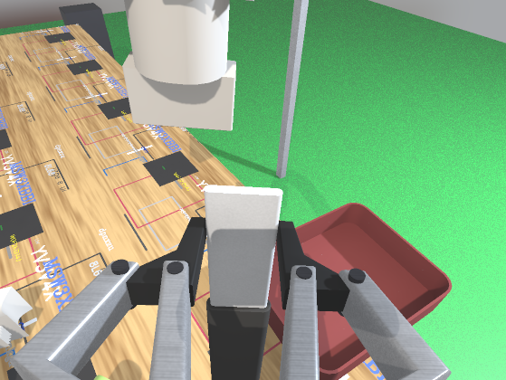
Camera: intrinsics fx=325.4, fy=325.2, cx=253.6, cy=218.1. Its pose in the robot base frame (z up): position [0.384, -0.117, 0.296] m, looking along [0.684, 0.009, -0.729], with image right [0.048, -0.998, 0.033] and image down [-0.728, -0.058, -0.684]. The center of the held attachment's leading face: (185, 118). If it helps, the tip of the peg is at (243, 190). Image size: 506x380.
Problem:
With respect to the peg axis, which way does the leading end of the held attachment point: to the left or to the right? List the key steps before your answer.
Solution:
Leading end at (185, 118)
30 mm back along its center line: (179, 25)
If it were straight, that would be at (176, 21)
The difference has a component of 3.9 px to the right
At about 3.51 px/mm, that's 3.9 / 3.51 = 1.1 mm
Its rear end leans asin(1.1 / 30) = 2° that way, so its leading end points to the left
Answer: Left
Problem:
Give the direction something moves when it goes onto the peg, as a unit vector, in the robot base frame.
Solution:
[-0.10, 0.02, -0.99]
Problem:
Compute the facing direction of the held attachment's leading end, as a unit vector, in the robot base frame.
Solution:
[0.02, 0.07, -1.00]
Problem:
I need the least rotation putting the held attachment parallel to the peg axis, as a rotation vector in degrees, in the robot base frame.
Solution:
[-3, 7, 0]
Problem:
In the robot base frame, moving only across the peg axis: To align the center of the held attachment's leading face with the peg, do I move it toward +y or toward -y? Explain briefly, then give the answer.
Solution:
Move to the right ≈ 18.9 mm, along [0.15, -0.99, -0.03]
Move further from the camera ≈ -27.2 mm, along [0.98, 0.15, -0.09]
y: 18.9 × -0.99 + -27.2 × 0.15 = -22.8 mm
Answer: -y
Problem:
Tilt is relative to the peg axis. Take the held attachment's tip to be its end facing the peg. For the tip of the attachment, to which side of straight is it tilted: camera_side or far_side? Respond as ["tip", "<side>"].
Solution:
["tip", "far_side"]
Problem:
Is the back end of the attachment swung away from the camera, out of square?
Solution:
No
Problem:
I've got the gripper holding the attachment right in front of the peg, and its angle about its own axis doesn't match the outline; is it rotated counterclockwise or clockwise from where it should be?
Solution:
It's rotated 3° counterclockwise from where it should be.
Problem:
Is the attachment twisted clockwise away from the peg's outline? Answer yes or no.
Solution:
No
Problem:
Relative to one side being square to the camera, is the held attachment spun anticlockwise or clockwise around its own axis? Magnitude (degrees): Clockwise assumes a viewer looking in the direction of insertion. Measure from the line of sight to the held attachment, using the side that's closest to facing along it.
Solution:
Clockwise, 8°
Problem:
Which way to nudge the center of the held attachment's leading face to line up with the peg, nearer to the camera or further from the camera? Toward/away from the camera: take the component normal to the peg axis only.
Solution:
Nearer
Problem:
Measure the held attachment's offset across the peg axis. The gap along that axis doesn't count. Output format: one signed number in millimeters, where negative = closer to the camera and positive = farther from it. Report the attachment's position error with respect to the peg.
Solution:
27.2
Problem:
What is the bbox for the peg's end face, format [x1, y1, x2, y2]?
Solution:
[204, 184, 282, 195]
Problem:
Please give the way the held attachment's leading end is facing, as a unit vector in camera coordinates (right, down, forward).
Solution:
[-0.11, 0.66, 0.74]
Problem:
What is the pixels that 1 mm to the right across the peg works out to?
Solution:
3.1
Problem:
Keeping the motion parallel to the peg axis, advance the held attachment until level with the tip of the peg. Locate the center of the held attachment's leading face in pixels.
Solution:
(187, 148)
